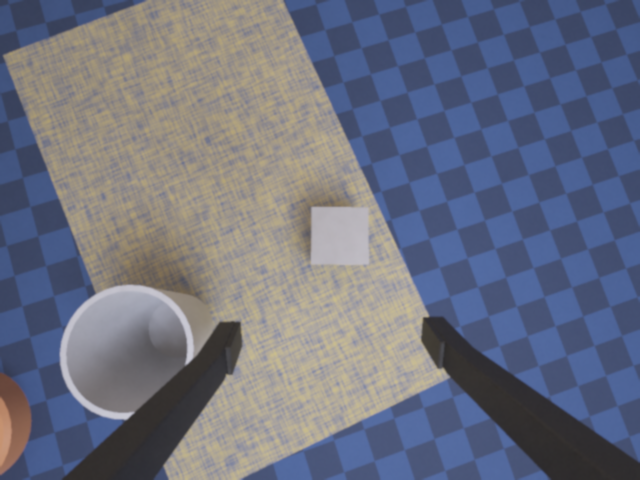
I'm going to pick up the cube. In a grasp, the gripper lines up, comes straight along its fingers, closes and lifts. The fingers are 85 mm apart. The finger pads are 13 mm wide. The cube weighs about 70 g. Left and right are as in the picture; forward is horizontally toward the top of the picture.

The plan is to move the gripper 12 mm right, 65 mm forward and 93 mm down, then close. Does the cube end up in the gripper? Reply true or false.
true
